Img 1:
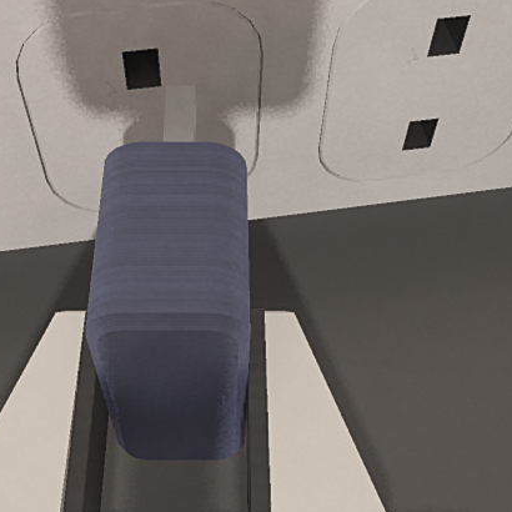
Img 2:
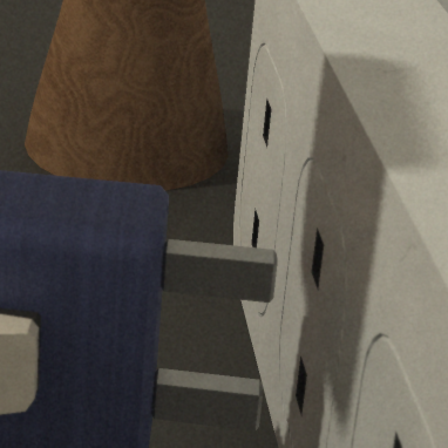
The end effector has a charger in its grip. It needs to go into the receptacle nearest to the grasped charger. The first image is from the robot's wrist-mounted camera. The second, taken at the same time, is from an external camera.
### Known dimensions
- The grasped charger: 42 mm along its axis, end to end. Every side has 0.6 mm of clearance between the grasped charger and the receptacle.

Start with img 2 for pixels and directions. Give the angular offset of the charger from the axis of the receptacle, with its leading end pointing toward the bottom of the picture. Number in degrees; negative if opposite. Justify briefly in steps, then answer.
Leading end at (267, 342)
30 mm back along its center line: (61, 319)
If it were straight, that would be at (59, 336)
The difference has a component of 17.2 px toward the top of the picture
At about 6.98 px/mm, that's 17.2 / 6.98 = 2.5 mm
Its rear end leans asin(2.5 / 30) = 5° that way, so its leading end points toward the bottom of the picture
=> 5
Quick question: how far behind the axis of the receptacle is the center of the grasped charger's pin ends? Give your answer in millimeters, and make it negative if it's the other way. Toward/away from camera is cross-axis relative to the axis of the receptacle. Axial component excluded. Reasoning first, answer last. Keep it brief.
Img 2: leading end at (267, 342), receptacle at (309, 323)
Img 1: leading end at (184, 150), receptacle at (148, 121)
Let g be the gap along the axis, d the offset away from img 2's camera, and s the offset downward in img 2
s ≈ 2.9 mm
In img 2 it looks 5.8 mm out along the axis: 0.98 g + 0.21 d = 5.8
In img 1 it looks 5.0 mm across the axis (right is positive): -0.84 d + 0.53 s = 5.0
Solving: g = 6.8 mm, d = -4.1 mm
=> -4.1
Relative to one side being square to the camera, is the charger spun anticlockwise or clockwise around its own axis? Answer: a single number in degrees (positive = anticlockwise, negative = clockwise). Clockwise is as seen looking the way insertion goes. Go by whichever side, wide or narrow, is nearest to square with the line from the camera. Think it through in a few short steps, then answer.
Across its leading end, its midline runs from (258, 423) to (277, 257)
Square to the camera, that would run from (259, 443) to (275, 244)
So it's rolled about 33° clockwise
=> -33
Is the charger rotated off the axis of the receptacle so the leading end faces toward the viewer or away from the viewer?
toward
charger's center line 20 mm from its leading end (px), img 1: (180, 257)
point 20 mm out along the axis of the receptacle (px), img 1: (161, 221)
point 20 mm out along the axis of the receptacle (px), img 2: (173, 320)
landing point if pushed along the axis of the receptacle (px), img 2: (315, 343)
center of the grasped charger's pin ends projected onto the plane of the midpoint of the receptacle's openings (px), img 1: (179, 118)
